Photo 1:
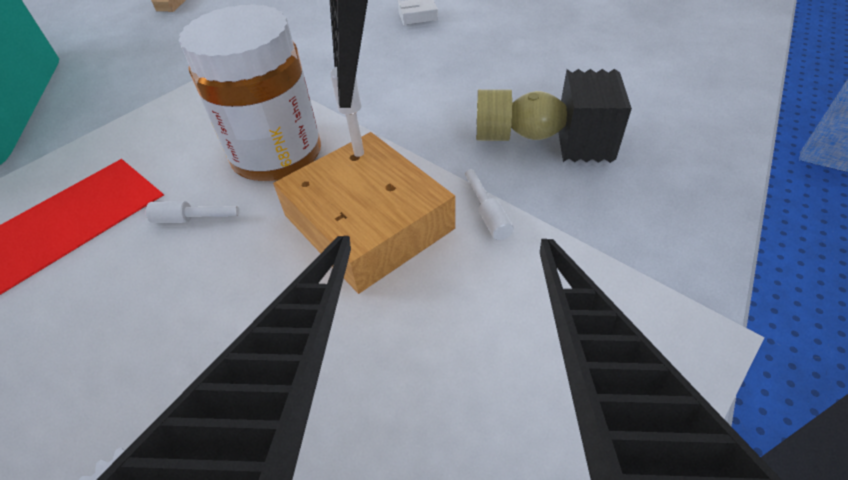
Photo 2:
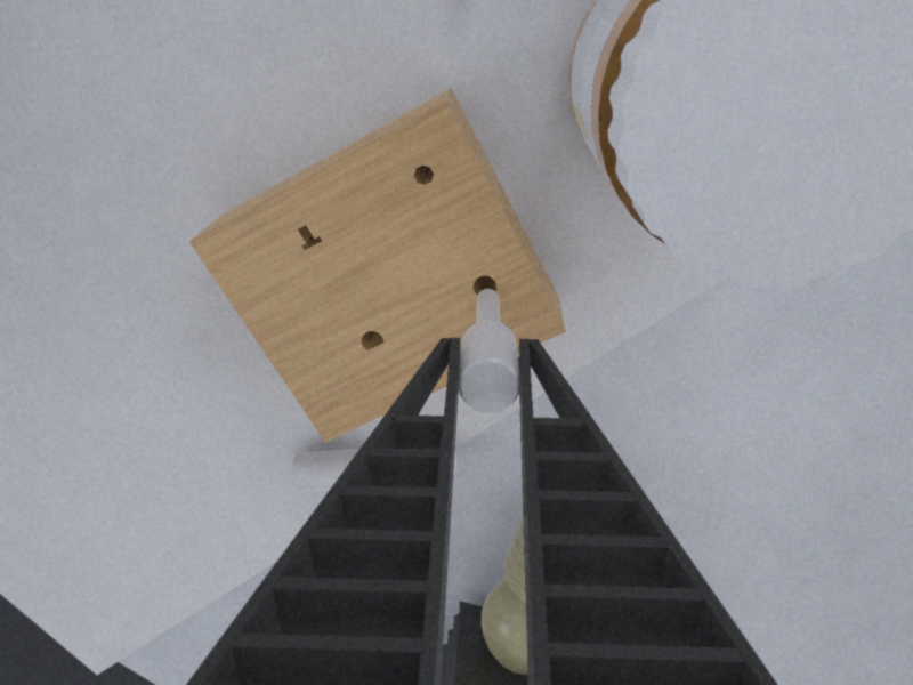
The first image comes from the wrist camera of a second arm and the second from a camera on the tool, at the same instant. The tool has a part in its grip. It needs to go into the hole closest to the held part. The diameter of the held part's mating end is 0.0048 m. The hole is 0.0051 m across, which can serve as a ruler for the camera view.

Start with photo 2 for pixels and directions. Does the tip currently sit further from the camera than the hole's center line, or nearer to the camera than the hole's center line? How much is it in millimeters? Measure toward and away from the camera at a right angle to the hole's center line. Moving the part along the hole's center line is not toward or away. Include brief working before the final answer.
Photo 2: tip at (487, 299), hole at (484, 286)
Photo 1: tip at (359, 153), hole at (354, 157)
Let g be the gap along the axis, d the offset away from photo 2's camera, and s the offset to the right in photo 2
s ≈ 0.7 mm
In photo 2 it looks 2.6 mm out along the axis: 0.34 g + 0.94 d - 0.01 s = 2.6
In photo 1 it looks 1.4 mm out along the axis: 0.78 g - 0.01 d + 0.63 s = 1.4
Solving: g = 1.3 mm, d = 2.3 mm
Final answer: 2.3 mm further
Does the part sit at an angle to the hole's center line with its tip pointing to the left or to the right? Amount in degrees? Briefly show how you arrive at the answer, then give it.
Tip at (487, 299)
30 mm back along its center line: (488, 356)
If it were straight, that would be at (486, 358)
The difference has a component of 2.3 px to the right
At about 5.56 px/mm, that's 2.3 / 5.56 = 0.4 mm
Its tail end leans asin(0.4 / 30) = 1° that way, so its tip points to the left
Final answer: 1° left
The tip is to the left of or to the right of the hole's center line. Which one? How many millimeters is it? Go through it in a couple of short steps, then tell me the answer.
Tip at (487, 299), hole at (484, 286)
Gap along the axis ≈ 1.2 mm
Pushed straight in, it lands at (487, 297)
Its miss has a component of 3.3 px to the right
Scale that way ≈ 4.66 px/mm
Offset = 3.3 / 4.66 = 0.7 mm
Final answer: 0.7 mm right
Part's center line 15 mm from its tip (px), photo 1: (353, 127)
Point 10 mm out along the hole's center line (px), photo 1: (351, 140)
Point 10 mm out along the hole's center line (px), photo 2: (484, 303)
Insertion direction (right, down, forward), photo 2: [0.04, -0.40, 0.91]
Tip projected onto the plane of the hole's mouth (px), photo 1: (359, 155)
